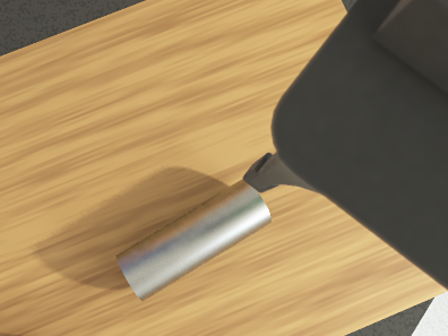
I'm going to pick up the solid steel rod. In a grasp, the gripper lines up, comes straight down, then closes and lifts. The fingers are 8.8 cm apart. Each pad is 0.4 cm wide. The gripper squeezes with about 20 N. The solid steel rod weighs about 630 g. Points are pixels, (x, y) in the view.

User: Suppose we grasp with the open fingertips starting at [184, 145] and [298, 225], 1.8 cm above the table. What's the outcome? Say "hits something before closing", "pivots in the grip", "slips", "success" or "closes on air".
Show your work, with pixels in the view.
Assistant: Way in: clear.
The fingers overlap it by 1.5 cm from their tips.
They meet a corner or a slope.
That's too steep for friction to hold.
Answer: slips
